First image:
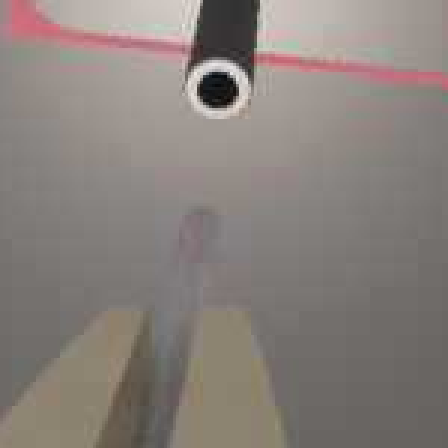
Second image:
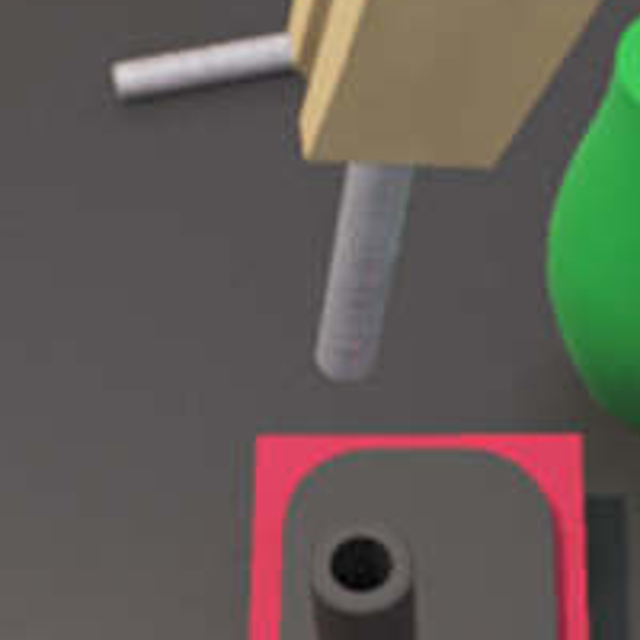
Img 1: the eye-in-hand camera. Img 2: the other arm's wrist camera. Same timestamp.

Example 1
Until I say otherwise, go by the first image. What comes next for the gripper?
Tilt the grasped pin's back end 8° away from the camera, pivoting on its tip. Move the grasped pin 0.6 mm left. Then guide it straight in.
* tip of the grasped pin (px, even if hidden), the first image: (202, 224)
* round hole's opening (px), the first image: (218, 89)
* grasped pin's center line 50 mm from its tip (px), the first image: (167, 424)
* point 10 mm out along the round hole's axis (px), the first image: (214, 115)
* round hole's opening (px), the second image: (361, 564)
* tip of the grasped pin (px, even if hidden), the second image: (344, 359)
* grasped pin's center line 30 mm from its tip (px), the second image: (378, 177)
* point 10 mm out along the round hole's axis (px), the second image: (357, 520)
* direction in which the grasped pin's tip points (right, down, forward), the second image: [-0.03, 0.55, 0.83]
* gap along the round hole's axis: 43.8 mm
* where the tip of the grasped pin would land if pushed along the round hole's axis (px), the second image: (361, 569)
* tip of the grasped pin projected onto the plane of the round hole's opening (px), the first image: (221, 89)
